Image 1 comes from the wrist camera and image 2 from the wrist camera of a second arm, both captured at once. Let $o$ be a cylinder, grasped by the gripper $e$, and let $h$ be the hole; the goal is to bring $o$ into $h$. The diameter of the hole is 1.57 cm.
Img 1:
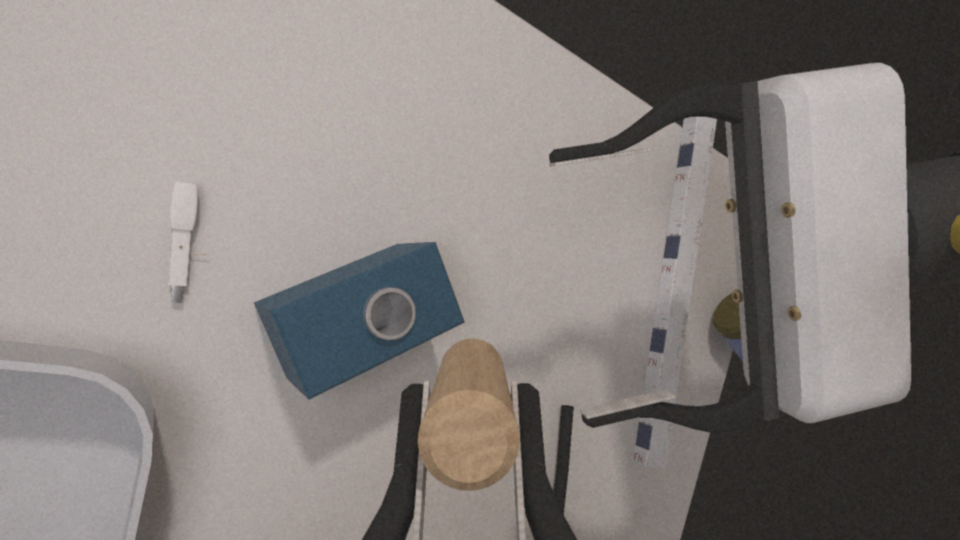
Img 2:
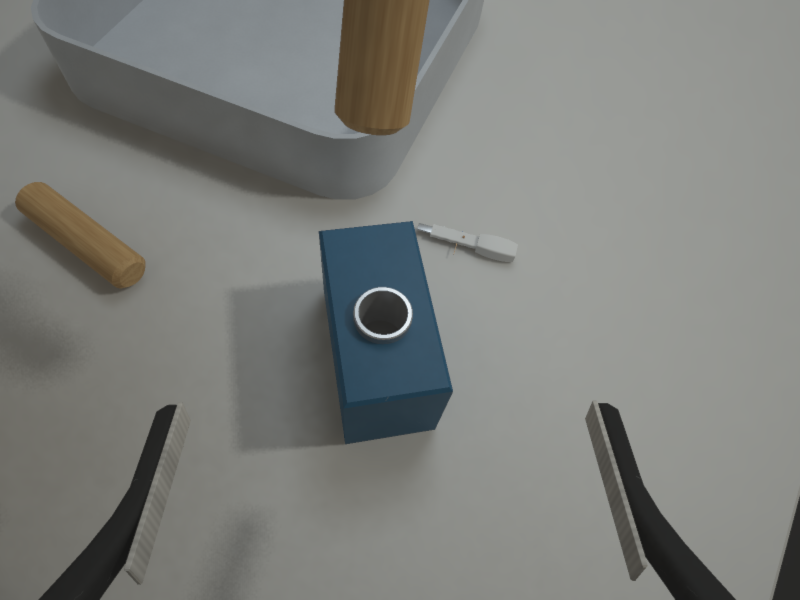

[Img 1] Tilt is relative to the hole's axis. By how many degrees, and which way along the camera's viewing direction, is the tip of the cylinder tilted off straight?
26° away from the camera
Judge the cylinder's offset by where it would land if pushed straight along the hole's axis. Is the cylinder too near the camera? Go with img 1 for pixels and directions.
Yes
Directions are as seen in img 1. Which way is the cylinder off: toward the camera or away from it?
Toward the camera, 1.8 mm.
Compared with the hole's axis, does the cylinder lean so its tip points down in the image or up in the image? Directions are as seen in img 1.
Up
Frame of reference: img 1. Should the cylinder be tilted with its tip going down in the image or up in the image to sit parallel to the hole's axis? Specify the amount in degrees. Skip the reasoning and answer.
Down, 9°
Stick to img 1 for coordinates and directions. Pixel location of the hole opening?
(391, 314)
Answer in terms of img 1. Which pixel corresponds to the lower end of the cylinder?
(472, 368)
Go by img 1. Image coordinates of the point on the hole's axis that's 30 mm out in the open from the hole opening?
(423, 322)
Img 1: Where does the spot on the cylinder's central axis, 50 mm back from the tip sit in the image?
(469, 424)
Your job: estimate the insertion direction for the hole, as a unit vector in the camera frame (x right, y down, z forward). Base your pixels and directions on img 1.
[-0.46, -0.02, 0.89]
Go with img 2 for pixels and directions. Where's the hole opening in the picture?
(383, 312)
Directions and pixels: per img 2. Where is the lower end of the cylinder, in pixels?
(371, 125)
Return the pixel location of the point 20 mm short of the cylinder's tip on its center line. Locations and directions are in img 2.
(384, 18)
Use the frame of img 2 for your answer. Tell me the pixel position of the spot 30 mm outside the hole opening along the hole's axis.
(388, 260)
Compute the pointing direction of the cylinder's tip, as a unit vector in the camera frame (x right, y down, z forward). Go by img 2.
[-0.15, 0.81, 0.56]
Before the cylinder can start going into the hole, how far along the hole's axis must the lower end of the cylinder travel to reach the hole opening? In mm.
72.4 mm
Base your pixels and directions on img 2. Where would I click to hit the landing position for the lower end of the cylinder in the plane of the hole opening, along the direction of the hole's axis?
(364, 295)
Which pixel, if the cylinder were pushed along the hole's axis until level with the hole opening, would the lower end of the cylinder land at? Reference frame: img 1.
(379, 334)
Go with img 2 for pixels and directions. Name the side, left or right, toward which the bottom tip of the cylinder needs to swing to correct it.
right
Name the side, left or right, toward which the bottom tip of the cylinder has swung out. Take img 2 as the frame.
left
